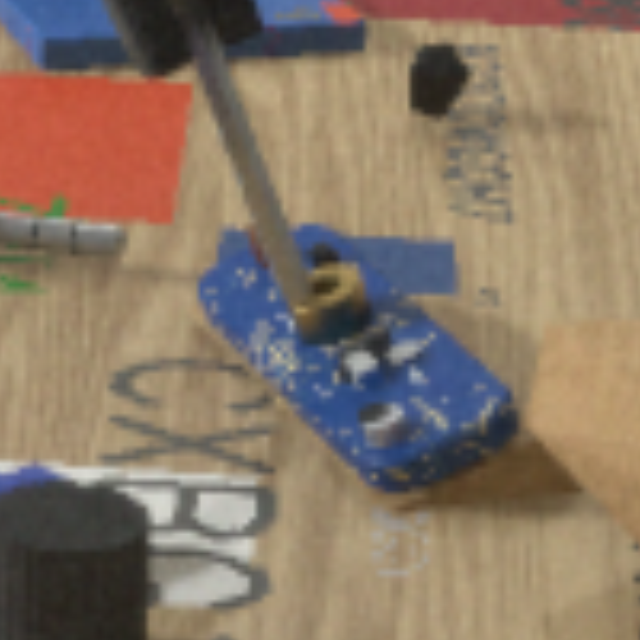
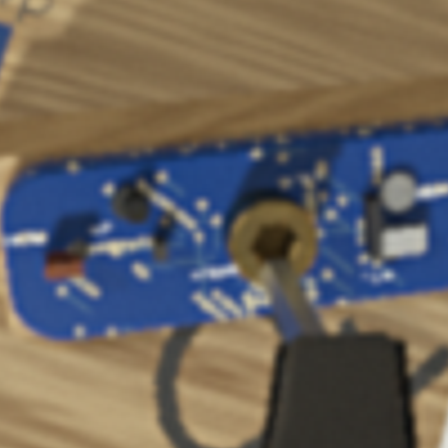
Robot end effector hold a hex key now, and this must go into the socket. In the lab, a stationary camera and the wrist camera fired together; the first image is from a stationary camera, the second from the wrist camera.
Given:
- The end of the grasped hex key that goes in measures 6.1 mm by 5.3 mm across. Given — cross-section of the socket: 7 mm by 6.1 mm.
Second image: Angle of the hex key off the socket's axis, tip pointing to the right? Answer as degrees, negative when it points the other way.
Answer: 2
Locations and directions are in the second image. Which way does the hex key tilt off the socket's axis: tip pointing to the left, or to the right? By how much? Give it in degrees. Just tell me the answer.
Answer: 2 degrees right
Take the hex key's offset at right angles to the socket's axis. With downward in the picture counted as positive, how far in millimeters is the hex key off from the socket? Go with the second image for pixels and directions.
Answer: +4.8 mm
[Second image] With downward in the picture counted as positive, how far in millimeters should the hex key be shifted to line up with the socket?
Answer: -4.8 mm
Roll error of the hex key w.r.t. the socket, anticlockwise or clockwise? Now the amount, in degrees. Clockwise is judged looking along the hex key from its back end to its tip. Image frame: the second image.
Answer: Unclear from this view: somewhere between 13 degrees clockwise and 15 degrees anticlockwise. I'd look again from closer, or from another side.
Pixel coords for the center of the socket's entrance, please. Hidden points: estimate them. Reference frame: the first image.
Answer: [322, 285]
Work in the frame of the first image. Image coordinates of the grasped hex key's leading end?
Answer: [298, 296]
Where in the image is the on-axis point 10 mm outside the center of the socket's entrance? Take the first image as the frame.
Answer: [306, 238]
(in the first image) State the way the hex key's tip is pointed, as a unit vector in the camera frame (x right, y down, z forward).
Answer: [0.36, 0.79, 0.50]
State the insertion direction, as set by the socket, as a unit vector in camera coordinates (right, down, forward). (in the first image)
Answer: [0.33, 0.79, 0.52]
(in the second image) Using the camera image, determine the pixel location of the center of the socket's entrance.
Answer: [274, 245]
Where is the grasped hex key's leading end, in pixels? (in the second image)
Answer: [277, 275]
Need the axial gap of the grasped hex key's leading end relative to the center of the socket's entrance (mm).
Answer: 0.2
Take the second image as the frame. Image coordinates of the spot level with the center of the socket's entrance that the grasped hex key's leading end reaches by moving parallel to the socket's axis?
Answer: [276, 274]
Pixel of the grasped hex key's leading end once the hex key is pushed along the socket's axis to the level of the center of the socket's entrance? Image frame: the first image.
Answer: [298, 297]
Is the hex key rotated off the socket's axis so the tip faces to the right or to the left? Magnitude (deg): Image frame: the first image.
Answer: 2 degrees right
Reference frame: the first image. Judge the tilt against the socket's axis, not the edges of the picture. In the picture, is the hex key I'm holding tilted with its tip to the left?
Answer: No
